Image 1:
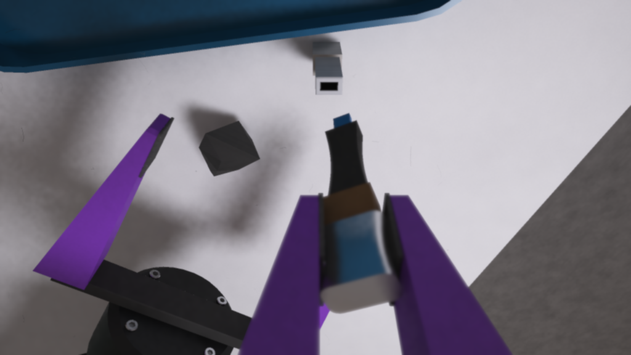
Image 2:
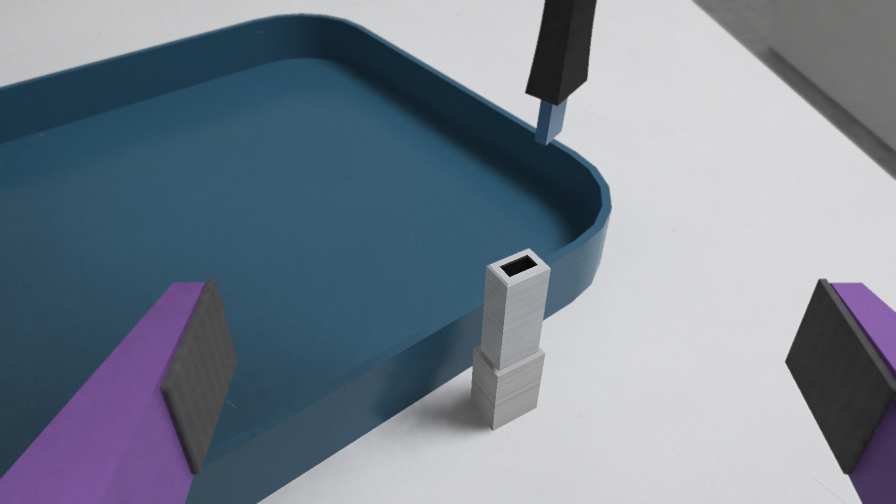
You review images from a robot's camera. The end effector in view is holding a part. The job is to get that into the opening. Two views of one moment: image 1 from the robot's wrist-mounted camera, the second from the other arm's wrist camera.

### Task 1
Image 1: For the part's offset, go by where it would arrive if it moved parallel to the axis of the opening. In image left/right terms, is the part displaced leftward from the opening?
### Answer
No
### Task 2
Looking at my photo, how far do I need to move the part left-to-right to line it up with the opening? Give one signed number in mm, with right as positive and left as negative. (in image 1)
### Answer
-3 mm
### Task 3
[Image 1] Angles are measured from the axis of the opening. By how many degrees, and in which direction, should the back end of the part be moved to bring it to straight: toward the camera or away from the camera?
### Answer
3°, toward the camera
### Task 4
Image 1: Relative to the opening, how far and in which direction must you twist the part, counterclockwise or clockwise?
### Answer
Twist it 23° clockwise.
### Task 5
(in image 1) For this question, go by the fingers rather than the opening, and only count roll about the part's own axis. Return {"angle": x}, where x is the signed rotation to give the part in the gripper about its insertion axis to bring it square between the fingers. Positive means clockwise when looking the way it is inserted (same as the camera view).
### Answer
{"angle": 23}
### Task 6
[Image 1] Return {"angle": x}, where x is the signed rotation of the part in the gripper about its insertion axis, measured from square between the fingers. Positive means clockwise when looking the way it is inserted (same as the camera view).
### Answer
{"angle": -23}
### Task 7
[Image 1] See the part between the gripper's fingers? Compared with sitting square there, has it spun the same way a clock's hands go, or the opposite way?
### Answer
It has spun the opposite way to a clock's hands, by 23°.
